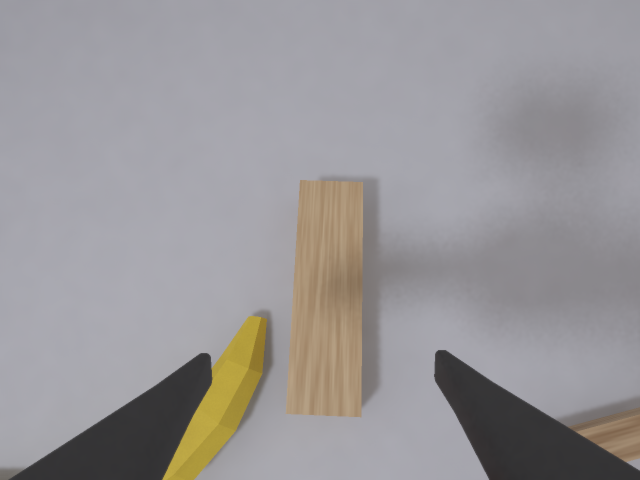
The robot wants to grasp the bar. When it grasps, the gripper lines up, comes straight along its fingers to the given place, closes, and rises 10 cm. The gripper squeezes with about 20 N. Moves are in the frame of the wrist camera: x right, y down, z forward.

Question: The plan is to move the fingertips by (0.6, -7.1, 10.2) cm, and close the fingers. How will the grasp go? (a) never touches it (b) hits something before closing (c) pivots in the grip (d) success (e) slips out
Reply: a

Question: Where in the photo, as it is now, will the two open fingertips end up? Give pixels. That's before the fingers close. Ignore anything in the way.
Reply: (268, 186) and (396, 184)

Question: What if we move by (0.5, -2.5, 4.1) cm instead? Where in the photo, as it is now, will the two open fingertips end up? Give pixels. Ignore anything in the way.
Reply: (249, 279) and (421, 276)

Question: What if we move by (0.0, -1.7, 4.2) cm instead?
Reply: (236, 298) and (407, 296)

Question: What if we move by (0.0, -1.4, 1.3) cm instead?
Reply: (221, 318) and (424, 315)

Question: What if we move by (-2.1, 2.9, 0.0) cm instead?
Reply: (145, 457) and (368, 454)
